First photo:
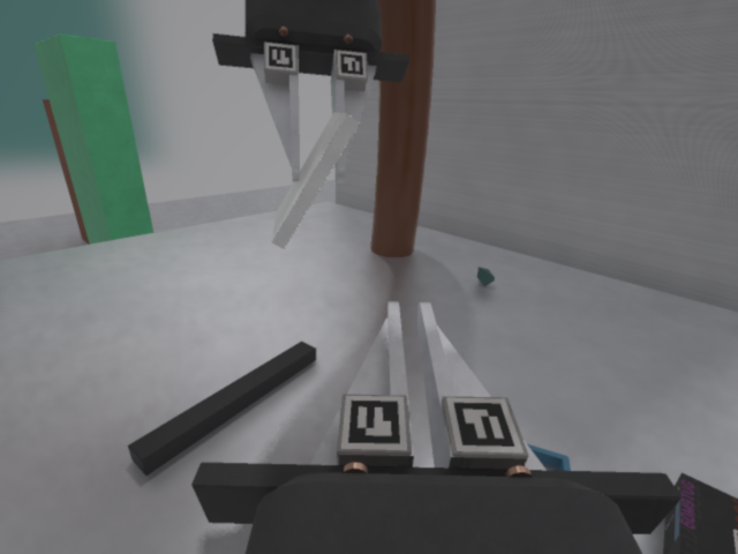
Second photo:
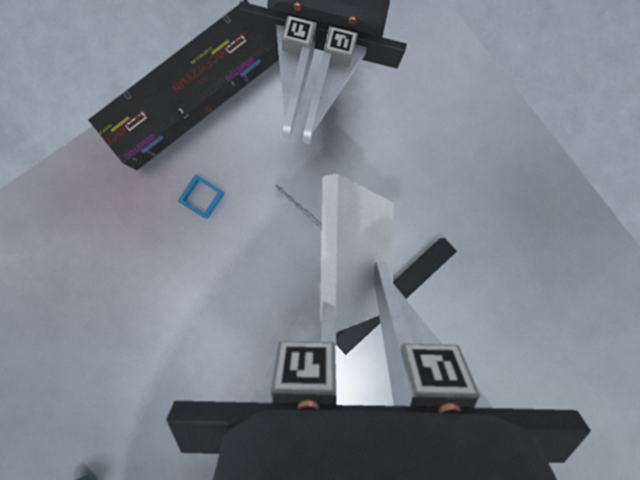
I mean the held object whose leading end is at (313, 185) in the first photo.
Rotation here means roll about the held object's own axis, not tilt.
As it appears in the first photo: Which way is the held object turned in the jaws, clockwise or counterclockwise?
clockwise
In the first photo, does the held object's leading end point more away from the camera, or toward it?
toward
